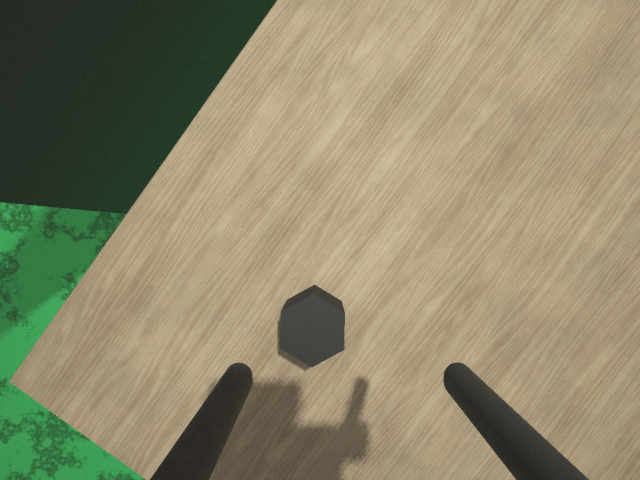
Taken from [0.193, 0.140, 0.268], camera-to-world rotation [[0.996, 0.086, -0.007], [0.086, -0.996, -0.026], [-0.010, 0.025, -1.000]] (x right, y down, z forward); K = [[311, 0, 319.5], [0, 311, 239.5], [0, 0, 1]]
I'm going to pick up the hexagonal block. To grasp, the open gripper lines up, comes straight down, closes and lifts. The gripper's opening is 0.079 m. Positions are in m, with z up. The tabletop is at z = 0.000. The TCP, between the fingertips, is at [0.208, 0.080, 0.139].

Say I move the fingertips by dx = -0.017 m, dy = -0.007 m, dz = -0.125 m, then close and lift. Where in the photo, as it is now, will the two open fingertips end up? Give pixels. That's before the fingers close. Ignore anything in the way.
[265, 313] and [361, 313]

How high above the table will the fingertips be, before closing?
0.014 m

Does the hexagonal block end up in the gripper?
Yes
